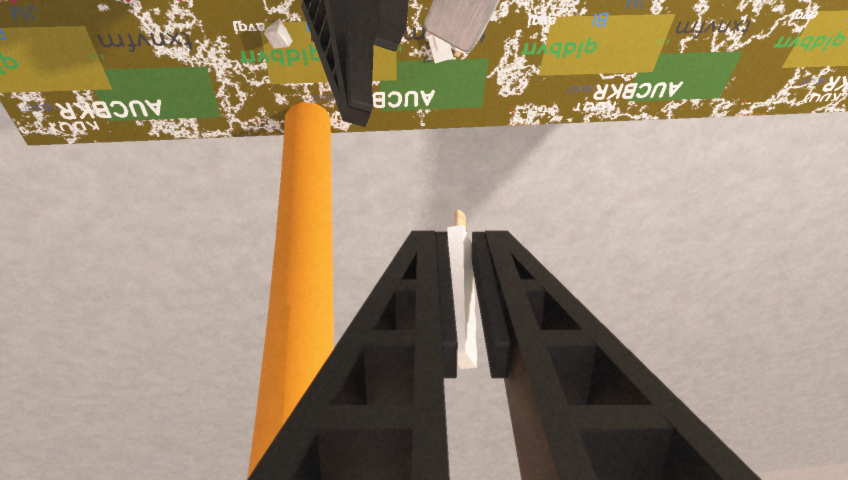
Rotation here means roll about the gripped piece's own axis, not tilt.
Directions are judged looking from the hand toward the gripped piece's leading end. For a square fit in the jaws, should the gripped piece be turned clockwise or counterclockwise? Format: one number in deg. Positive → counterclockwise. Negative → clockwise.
-18
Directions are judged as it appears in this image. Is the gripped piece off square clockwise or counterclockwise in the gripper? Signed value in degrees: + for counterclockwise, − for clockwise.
+18
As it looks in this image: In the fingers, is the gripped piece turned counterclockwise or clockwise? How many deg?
Counterclockwise, 18 deg
